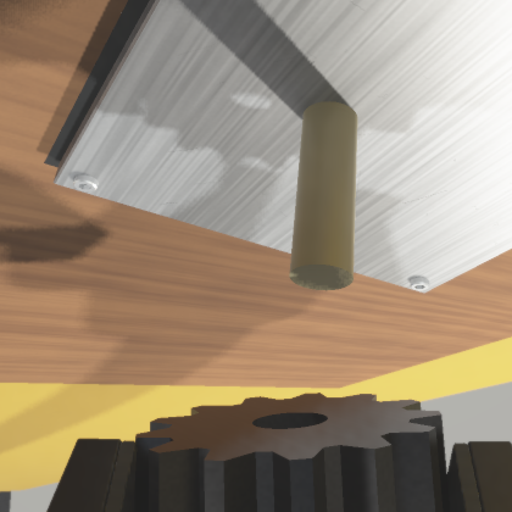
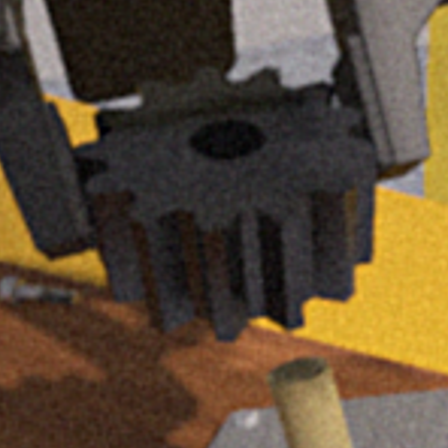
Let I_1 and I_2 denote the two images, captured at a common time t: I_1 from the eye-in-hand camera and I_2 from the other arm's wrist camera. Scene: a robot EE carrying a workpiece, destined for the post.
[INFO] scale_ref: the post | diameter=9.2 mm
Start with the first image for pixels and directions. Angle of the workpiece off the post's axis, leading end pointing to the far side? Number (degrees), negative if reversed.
-24
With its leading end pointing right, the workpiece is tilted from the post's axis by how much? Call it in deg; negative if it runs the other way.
-7
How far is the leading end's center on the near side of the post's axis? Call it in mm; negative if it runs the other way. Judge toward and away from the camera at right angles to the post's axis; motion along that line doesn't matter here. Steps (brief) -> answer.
The first image: leading end at (290, 420), post at (321, 277)
The second image: leading end at (238, 247), post at (297, 370)
Let g be the gap along the axis, d the offset away from the first image's camera, and s the offset to the right in the first image
s ≈ -2.9 mm
In the first image it looks 17.3 mm out along the axis: 0.92 g + 0.39 d + 0.01 s = 17.3
In the second image it looks 18.6 mm out along the axis: 0.92 g - 0.4 d + 0.04 s = 18.6
Solving: g = 19.6 mm, d = -1.8 mm
Answer: 1.8
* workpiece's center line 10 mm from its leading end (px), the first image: (293, 509)
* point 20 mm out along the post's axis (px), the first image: (312, 428)
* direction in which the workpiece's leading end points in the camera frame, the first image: [-0.05, -0.97, 0.25]
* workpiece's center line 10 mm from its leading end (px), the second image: (232, 187)
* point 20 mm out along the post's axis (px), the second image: (260, 241)
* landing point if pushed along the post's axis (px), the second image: (275, 372)
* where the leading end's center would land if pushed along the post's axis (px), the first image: (301, 271)
